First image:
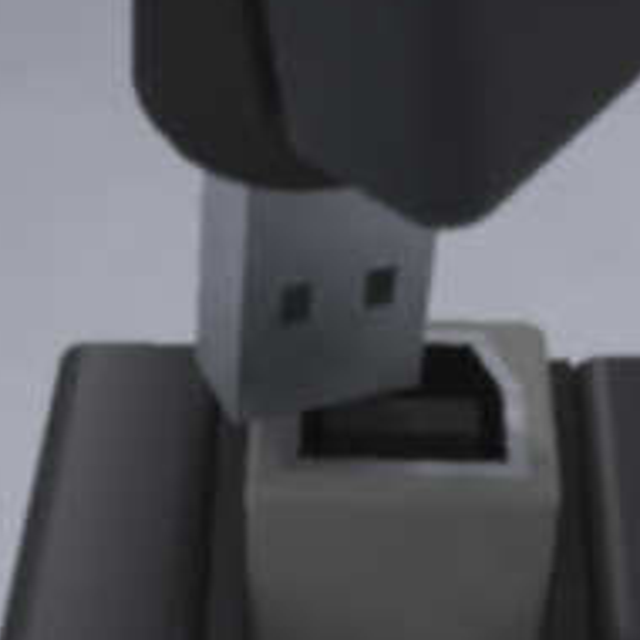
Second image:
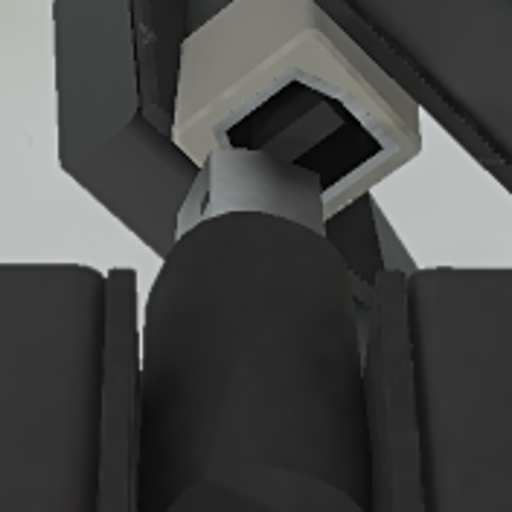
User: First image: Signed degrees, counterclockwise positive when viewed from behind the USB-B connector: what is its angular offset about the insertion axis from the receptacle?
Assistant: +24

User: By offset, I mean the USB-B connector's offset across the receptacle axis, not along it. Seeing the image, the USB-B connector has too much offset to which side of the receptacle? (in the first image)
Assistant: The left

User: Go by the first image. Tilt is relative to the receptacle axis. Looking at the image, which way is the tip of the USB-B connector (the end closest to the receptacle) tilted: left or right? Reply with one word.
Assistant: left

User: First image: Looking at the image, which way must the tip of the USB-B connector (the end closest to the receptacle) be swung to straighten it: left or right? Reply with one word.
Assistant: right

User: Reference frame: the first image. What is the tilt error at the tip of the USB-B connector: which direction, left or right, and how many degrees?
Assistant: Left, 3°
